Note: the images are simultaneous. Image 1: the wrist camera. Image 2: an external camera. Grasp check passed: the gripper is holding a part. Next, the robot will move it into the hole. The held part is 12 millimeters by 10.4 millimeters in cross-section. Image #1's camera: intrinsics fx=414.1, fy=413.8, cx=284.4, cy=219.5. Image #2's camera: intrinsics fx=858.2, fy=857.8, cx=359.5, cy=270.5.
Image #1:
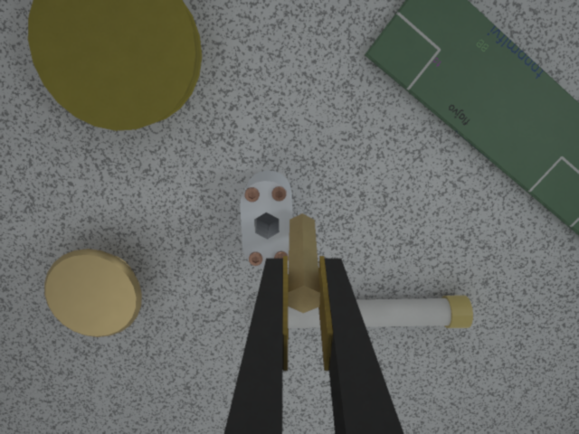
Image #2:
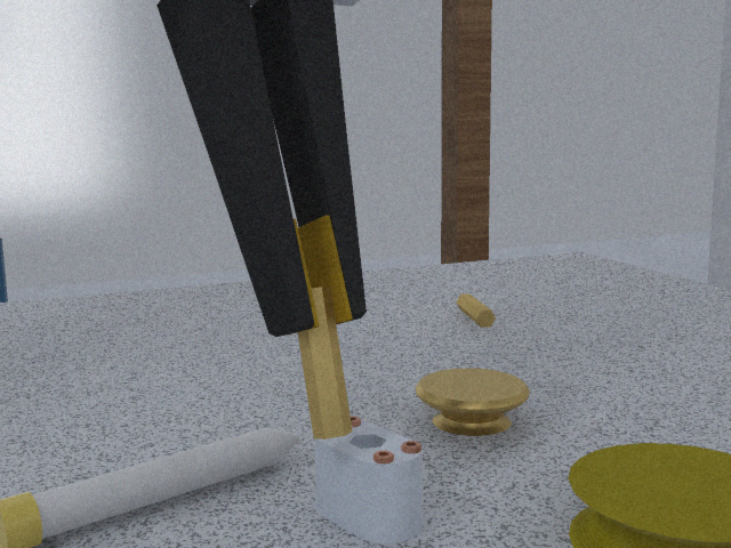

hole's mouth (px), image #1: (266, 225)
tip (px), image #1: (302, 225)
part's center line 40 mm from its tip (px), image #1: (303, 289)
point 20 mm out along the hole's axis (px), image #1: (264, 241)
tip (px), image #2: (333, 435)
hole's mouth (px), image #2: (367, 441)
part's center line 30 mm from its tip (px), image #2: (318, 337)
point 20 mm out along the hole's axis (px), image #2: (367, 380)
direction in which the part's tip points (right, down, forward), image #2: [0.15, 0.99, -0.03]
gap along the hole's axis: 6.5 mm
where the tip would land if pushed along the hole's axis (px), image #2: (333, 455)
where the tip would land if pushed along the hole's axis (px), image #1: (301, 221)

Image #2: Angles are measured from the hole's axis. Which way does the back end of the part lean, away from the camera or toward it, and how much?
Away from the camera, 13 degrees.

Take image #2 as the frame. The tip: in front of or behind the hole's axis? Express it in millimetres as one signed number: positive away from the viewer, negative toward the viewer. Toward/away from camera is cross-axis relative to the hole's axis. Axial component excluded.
-10.7

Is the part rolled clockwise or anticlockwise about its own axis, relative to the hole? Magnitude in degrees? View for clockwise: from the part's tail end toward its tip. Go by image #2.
clockwise, 2 degrees

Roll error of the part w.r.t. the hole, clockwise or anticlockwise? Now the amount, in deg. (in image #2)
clockwise, 2 degrees
